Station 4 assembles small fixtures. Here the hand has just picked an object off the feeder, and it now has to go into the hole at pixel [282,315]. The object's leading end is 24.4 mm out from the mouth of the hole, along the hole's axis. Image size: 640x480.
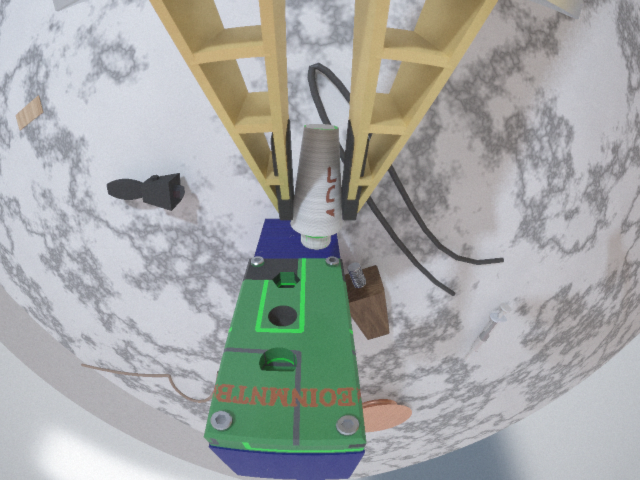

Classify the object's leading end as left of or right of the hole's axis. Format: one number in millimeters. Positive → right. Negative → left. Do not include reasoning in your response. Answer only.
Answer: 14
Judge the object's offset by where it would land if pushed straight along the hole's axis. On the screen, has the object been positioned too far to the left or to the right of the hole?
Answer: It has been positioned too far to the right.
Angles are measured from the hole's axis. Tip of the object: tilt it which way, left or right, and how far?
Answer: 2.0° to the right
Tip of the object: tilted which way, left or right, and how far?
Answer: 2.0° to the left
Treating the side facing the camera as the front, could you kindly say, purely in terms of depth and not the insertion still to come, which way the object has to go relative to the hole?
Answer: Toward the front
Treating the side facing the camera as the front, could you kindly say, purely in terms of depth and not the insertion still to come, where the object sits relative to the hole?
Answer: Behind it
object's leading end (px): (315, 241)
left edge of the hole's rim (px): (267, 315)
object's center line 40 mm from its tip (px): (320, 138)
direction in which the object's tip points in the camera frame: [-0.04, 0.85, 0.52]
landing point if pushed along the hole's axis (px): (315, 288)
